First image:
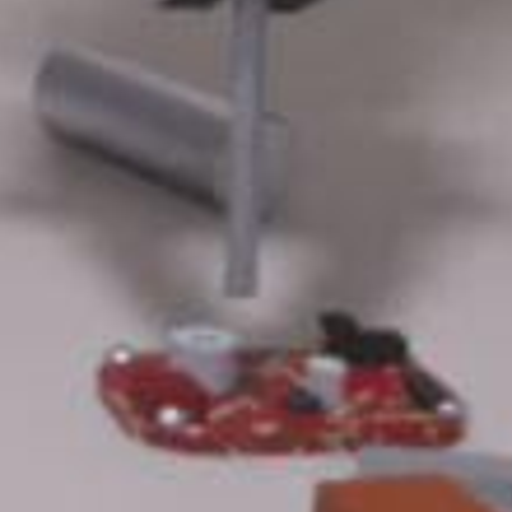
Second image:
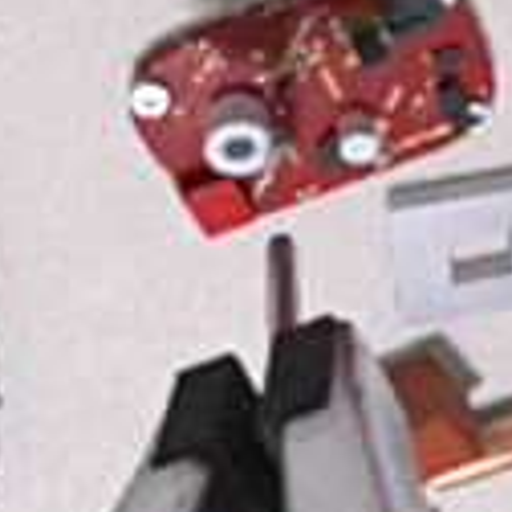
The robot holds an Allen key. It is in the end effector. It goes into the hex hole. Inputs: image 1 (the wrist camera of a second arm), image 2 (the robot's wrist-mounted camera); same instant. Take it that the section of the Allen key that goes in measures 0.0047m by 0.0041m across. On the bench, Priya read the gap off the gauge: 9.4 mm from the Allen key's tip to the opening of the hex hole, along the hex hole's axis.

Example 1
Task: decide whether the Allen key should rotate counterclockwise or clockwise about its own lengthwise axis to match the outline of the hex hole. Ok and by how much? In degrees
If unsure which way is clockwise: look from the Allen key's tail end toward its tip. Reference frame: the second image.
Hard to tell from this view: probably between 36 degrees clockwise and 4 degrees counterclockwise. A closer look or another angle would help.

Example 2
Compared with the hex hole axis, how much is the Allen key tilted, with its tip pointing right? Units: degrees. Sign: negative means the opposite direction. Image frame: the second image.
+3

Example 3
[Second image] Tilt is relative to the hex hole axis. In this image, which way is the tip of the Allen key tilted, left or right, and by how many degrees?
Right, 3 degrees

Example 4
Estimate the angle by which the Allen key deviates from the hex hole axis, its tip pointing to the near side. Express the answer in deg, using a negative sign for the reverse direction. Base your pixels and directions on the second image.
-16

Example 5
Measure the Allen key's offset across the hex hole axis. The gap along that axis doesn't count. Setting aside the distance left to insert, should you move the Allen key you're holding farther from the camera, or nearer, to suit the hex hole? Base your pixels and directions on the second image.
Nearer

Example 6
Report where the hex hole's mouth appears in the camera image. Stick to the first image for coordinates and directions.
(205, 338)

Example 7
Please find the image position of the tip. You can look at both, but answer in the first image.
(240, 298)

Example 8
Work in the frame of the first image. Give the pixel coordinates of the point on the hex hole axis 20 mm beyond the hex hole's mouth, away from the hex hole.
(216, 198)

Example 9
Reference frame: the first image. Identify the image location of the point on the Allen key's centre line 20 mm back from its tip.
(245, 147)

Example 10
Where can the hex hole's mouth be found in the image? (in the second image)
(239, 149)

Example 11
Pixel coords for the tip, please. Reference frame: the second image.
(281, 244)

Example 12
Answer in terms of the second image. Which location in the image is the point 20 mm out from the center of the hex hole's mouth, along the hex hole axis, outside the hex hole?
(249, 246)

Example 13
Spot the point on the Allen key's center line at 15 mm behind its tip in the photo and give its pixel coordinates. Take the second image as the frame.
(283, 299)

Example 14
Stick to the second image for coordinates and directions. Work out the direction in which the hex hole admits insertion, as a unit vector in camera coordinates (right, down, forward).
[-0.17, -0.58, 0.80]

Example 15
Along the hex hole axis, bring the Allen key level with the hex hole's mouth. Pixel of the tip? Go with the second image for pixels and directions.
(275, 200)

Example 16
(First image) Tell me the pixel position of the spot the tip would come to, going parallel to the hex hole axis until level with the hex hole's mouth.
(234, 364)

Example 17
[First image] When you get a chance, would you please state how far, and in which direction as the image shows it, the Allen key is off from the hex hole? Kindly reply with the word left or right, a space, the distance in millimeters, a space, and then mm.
right 5 mm

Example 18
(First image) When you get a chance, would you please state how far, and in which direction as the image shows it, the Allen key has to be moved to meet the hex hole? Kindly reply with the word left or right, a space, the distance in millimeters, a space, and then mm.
left 5 mm
